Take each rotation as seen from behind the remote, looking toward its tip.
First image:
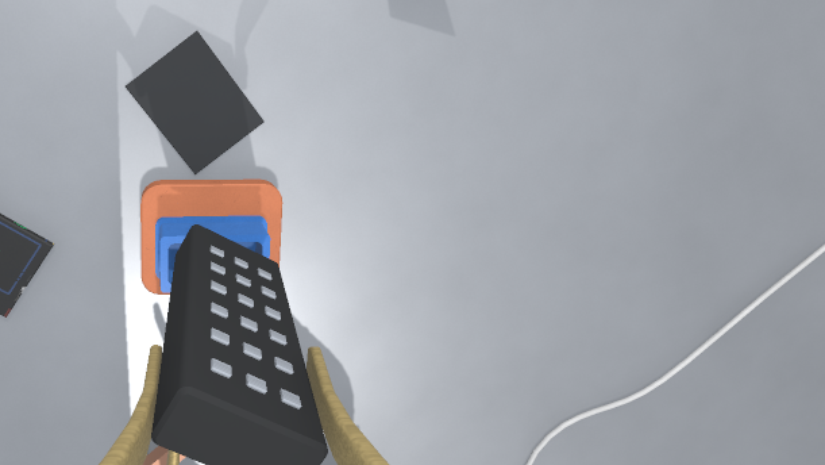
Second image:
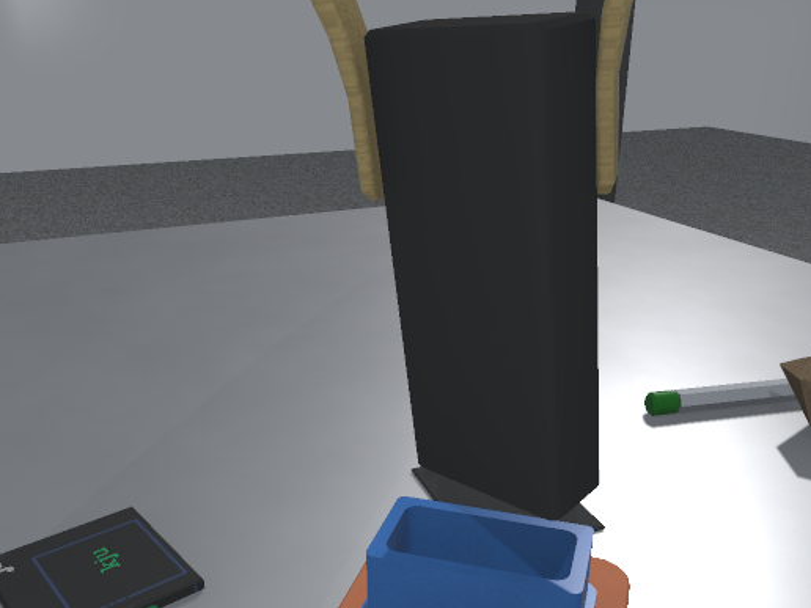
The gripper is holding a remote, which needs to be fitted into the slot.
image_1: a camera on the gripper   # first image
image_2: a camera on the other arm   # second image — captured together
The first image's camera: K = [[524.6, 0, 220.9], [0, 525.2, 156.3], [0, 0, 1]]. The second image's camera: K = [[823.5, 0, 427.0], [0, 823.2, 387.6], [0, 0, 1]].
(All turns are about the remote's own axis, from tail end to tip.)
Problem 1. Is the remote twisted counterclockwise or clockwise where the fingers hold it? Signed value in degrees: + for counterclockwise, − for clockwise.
-27
